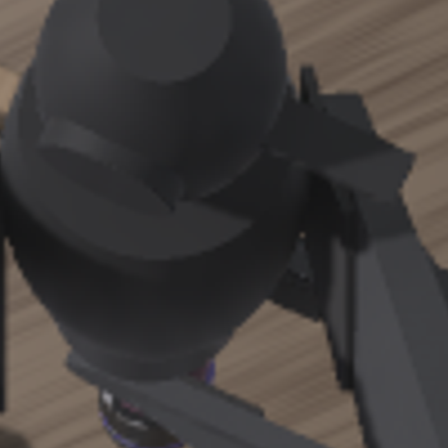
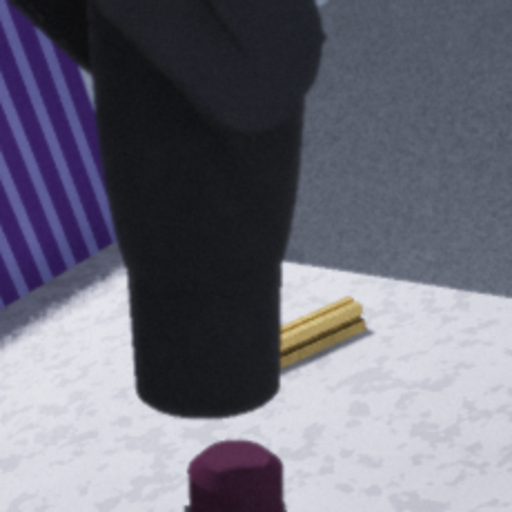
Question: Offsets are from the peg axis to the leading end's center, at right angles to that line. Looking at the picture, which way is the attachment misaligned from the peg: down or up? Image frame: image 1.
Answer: Down
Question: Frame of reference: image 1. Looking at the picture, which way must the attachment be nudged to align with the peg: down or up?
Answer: Up
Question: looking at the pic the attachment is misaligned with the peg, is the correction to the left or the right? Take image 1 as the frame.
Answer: to the right
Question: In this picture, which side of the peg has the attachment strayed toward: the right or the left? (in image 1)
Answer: It has strayed toward the left.
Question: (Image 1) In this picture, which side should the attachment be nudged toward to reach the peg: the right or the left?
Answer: It should be nudged toward the right.
